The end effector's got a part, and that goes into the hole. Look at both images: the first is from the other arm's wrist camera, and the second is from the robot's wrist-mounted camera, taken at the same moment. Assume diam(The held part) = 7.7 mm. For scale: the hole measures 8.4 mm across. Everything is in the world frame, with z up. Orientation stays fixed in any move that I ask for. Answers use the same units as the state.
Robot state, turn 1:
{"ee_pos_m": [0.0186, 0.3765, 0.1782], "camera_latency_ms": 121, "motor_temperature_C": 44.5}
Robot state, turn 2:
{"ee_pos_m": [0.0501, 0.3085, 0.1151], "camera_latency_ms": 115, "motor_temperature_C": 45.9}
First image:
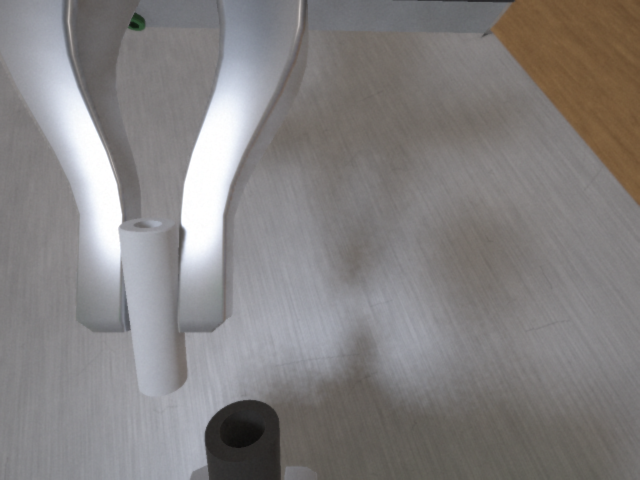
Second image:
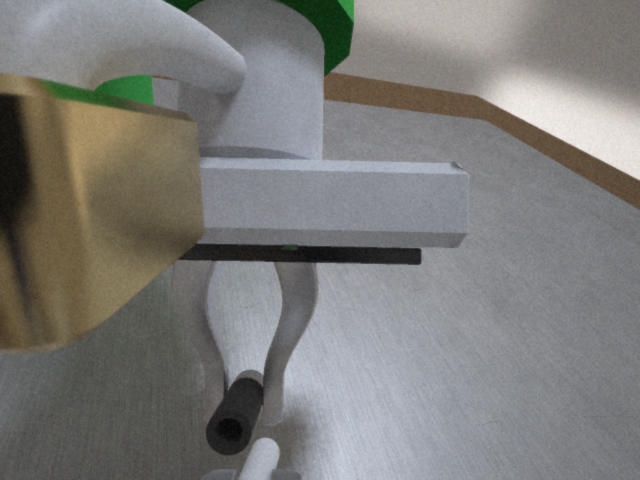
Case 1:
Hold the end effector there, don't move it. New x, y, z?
[0.0501, 0.3085, 0.1151]
